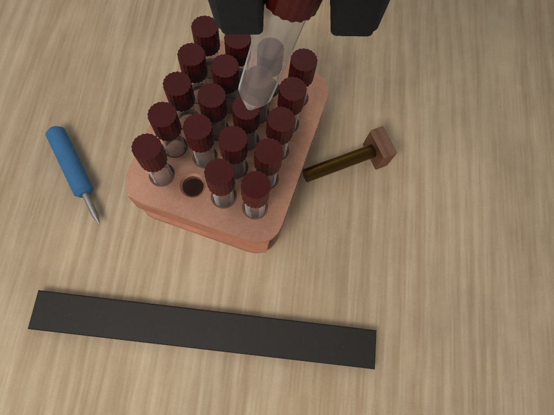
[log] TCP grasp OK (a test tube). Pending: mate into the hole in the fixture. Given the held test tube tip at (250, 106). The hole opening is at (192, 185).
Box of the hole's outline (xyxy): [181, 175, 203, 195]
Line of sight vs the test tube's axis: 31.8°
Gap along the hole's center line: 8.6 cm
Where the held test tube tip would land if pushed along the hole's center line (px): (250, 194)
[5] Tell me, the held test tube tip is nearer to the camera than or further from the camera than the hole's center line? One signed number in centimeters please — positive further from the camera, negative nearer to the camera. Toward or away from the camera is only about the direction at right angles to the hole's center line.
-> -1.1
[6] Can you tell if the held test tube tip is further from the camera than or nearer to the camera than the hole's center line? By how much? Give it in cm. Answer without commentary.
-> Nearer, 1.1 cm
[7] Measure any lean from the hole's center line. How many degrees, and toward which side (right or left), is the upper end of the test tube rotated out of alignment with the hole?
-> 10.5° to the right
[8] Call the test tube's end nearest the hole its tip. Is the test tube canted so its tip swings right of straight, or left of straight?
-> Left
